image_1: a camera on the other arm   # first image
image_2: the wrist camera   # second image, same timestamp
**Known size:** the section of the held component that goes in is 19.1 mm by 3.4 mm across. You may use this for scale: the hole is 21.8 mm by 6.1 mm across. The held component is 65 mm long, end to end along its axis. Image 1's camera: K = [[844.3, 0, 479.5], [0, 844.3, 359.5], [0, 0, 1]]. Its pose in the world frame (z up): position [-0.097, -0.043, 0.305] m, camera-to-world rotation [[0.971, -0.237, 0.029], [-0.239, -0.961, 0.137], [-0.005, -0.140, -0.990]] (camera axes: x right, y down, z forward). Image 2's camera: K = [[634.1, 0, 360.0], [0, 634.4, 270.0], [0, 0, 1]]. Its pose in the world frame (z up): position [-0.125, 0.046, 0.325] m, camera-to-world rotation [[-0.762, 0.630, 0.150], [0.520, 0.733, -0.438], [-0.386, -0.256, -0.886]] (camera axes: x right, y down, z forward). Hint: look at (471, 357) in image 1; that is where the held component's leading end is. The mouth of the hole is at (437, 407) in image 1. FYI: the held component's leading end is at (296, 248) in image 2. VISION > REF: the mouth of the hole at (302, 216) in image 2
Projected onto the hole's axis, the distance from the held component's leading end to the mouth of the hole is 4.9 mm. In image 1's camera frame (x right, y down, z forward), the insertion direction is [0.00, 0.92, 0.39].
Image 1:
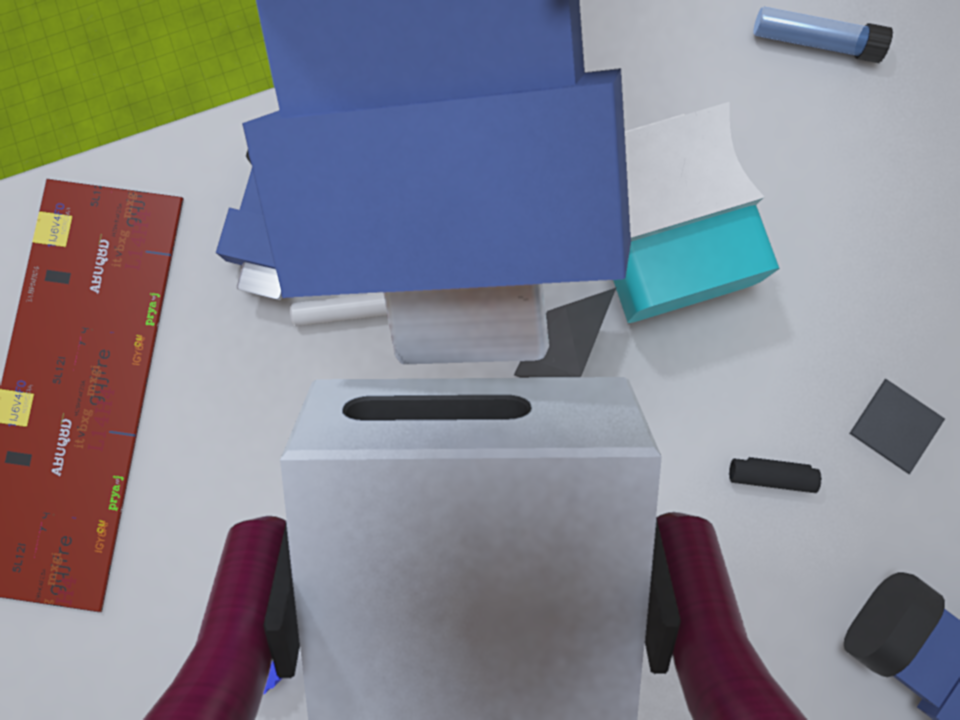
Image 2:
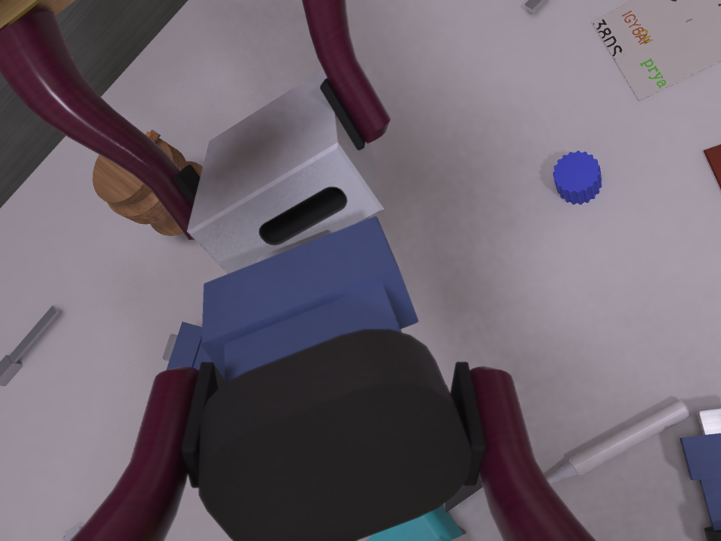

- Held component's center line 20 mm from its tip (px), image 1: (448, 194)
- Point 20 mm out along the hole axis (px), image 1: (433, 244)
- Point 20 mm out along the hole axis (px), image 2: (303, 269)
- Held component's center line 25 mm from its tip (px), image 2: (309, 314)
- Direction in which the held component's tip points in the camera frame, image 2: [-0.18, -0.55, 0.82]
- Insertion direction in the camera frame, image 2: [-0.08, -0.61, 0.79]
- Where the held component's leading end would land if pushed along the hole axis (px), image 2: (296, 236)
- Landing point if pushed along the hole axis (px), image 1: (471, 393)
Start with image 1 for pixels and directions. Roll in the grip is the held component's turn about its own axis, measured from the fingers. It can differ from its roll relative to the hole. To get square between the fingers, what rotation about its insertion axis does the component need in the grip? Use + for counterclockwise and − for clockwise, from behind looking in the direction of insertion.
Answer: -20.3°
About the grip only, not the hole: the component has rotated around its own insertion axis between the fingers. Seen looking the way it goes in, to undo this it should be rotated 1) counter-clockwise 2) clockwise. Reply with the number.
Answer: 2
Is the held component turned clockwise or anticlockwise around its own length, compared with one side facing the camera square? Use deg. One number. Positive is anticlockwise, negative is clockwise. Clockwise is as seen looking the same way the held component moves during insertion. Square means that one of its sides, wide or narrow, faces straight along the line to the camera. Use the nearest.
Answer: -15.5
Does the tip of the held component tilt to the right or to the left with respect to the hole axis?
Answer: Right
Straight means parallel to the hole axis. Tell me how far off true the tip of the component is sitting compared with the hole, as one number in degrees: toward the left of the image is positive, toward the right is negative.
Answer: -7.0°
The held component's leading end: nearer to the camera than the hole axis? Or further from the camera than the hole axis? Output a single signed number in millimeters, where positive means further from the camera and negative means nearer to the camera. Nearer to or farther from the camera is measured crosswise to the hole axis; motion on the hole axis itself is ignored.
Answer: 3.6
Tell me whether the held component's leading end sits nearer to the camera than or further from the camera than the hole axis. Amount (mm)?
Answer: 3.6 mm further
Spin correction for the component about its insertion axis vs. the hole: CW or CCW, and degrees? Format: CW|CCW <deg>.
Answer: CCW 12.6
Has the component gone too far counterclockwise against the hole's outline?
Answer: No
